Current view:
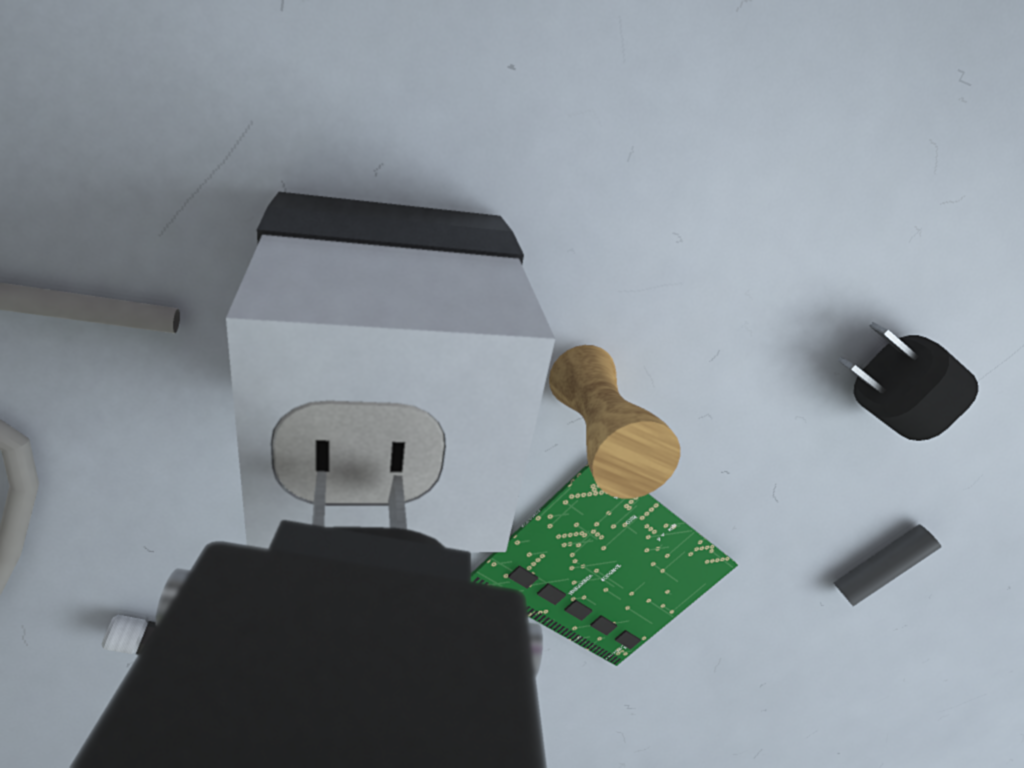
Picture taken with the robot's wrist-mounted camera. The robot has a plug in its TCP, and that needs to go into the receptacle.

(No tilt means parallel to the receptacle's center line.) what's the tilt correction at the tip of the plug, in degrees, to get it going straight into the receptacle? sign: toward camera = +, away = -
-3°
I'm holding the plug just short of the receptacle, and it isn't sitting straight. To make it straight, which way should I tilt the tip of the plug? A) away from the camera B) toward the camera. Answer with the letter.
A
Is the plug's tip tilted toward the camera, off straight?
Yes.
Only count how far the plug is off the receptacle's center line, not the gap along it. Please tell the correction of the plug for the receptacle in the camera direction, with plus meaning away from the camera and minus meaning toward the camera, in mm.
-4 mm
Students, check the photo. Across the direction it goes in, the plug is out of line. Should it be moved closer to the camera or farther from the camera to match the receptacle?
Closer
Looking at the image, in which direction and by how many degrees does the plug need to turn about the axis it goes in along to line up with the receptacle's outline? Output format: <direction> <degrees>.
counterclockwise 5
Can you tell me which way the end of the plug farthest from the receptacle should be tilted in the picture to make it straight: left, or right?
Left
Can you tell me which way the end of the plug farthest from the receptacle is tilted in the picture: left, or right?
Right
